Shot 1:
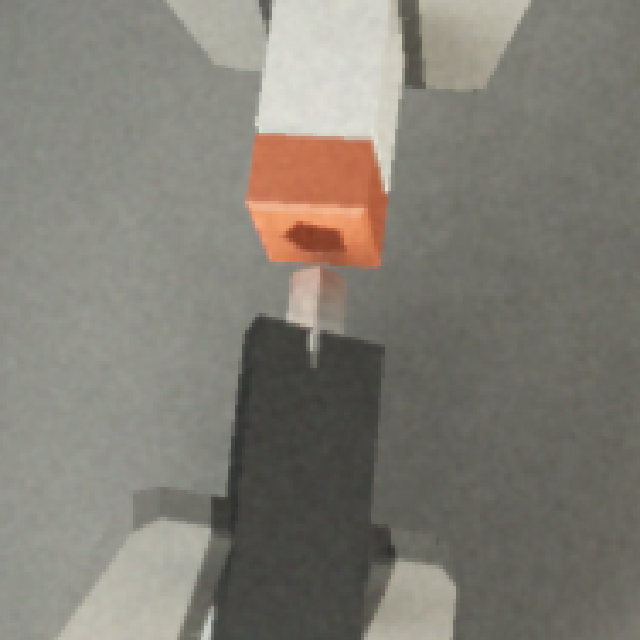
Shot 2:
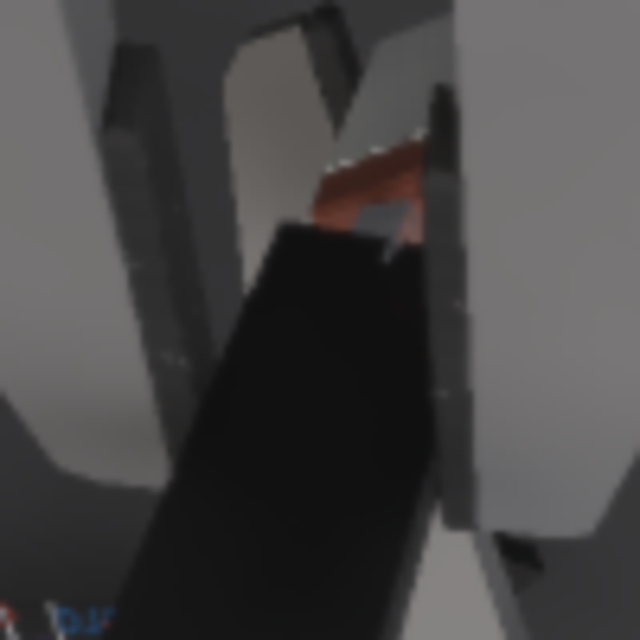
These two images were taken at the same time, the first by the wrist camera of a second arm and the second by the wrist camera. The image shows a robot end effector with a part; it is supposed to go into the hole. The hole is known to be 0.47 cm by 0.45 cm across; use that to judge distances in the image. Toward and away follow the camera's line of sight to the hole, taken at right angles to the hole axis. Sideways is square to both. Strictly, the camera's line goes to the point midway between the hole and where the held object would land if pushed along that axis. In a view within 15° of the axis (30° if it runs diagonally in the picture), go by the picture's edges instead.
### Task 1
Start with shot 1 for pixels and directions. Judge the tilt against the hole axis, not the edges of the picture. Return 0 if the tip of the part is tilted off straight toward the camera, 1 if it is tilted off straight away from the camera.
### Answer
1

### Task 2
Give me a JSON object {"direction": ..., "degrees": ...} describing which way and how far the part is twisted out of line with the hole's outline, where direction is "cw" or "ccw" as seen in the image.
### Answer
{"direction": "cw", "degrees": 28.1}

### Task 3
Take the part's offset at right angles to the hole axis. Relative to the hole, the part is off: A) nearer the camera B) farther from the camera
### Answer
B

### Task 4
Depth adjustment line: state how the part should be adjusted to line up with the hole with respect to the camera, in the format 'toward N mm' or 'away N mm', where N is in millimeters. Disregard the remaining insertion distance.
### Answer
toward 2 mm

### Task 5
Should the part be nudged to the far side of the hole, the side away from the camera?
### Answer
No

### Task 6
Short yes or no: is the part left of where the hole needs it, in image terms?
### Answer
No
